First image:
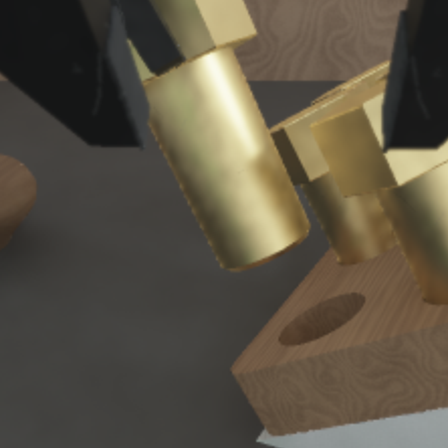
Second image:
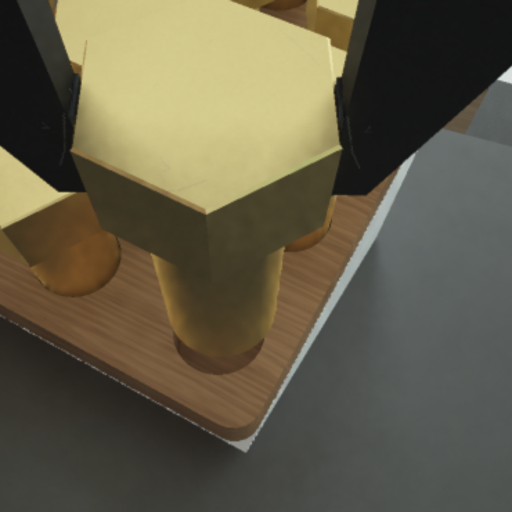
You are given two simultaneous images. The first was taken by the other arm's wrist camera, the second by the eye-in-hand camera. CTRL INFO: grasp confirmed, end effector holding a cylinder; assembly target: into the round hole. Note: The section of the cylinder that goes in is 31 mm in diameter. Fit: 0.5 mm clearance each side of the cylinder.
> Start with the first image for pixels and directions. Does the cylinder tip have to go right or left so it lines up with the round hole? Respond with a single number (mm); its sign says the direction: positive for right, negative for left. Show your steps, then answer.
Leading end at x=268, y=250, round hole at x=321, y=318
Gap along the axis ≈ 29.0 mm
Pushed straight in, it lands at x=309, y=327
Its miss has a component of 14.8 px left
Scale that way ≈ 3.03 px/mm
Offset = 14.8 / 3.03 = 4.9 mm
Answer: 4.9
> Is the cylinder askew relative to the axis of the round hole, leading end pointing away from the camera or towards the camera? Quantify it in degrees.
1° away
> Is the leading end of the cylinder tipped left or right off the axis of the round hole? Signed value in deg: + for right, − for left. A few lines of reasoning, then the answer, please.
Leading end at x=268, y=250
50 mm back along its center line: x=195, y=98
If it were straight, that would be at x=187, y=102
The difference has a component of 8.6 px right
At about 3.44 px/mm, that's 8.6 / 3.44 = 2.5 mm
Its tail end leans asin(2.5 / 50) = 3° that way, so its leading end points left
Answer: -3
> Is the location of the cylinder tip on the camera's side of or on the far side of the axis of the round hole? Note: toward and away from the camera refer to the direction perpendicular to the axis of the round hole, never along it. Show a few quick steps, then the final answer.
The first image: leading end at x=268, y=250, round hole at x=321, y=318
The second image: leading end at x=222, y=309, round hole at x=218, y=330
Let g be the gap along the axis, d the offset away from the first image's camera, and s the offset to the right in the first image
s ≈ -4.9 mm
In the first image it looks 26.7 mm out along the axis: 0.95 g + 0.33 d = 26.7
In the second image it looks 1.8 mm across the axis (right is positive): -1.0 d + 0.06 s = 1.8
Solving: g = 28.8 mm, d = -2.1 mm
Answer: camera's side
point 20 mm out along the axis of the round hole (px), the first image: x=293, y=266
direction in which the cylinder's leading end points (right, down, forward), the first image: [0.41, 0.86, 0.32]
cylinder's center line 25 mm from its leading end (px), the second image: x=219, y=265
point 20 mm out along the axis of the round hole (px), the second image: x=215, y=307
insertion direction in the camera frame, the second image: [0.01, 0.36, 0.93]
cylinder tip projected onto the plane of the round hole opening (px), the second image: x=225, y=343
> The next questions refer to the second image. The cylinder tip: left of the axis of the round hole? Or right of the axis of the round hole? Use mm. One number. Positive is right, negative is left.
1.8
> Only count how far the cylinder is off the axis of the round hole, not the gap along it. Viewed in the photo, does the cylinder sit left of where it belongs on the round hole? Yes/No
No
